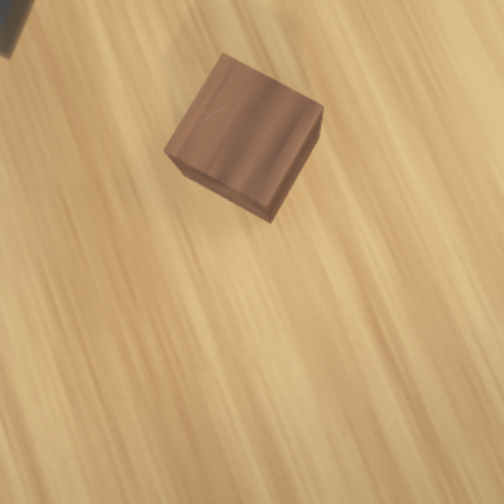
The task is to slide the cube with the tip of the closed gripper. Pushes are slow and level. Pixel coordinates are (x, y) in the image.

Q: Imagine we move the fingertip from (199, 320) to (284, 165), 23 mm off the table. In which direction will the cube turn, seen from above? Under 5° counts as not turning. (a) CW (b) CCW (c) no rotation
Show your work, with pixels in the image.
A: In the image, it goes mostly up.
The center of mass is at (248, 143). Projected to the push's height, it's at (247, 139).
The push's line passes right of the center of mass.
Pushing up, right of the center of mass, turns it counterclockwise.
Answer: b
